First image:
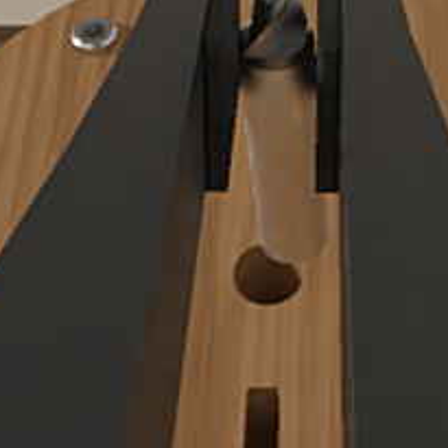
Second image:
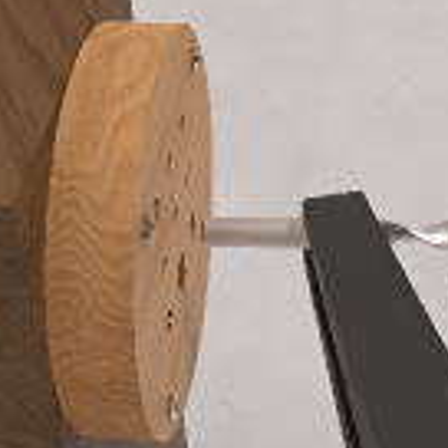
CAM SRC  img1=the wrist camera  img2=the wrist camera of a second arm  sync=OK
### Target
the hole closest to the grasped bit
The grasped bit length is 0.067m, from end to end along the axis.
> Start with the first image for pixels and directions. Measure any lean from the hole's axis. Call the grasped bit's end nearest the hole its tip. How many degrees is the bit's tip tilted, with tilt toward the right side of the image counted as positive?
3.4°

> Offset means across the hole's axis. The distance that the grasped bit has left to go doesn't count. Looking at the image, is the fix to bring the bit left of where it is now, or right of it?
The fix is to bring it left.

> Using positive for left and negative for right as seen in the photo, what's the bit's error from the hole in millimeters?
-2.7 mm
